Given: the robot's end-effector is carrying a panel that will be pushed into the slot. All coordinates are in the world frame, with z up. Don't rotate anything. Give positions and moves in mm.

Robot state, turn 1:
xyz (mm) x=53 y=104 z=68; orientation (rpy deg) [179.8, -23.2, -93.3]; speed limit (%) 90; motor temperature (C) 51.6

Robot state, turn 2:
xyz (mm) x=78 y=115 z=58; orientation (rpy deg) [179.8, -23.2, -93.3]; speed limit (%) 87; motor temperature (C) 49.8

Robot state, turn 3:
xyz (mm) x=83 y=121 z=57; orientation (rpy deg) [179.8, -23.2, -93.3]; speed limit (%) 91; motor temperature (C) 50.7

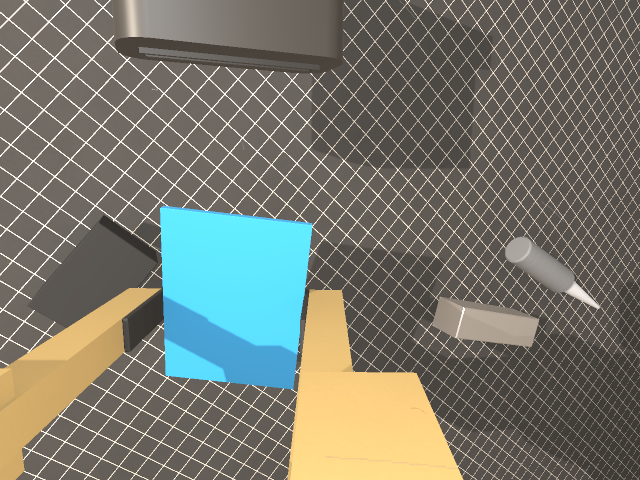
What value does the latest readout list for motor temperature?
50.7 C
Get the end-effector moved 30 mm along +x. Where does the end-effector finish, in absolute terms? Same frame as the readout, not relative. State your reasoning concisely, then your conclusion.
Now at x=83 y=121 z=57
Move by x=30 y=0 z=0
x: 83 + 30 = 113
y: 121 + 0 = 121
z: 57 + 0 = 57
Answer: x=113 y=121 z=57
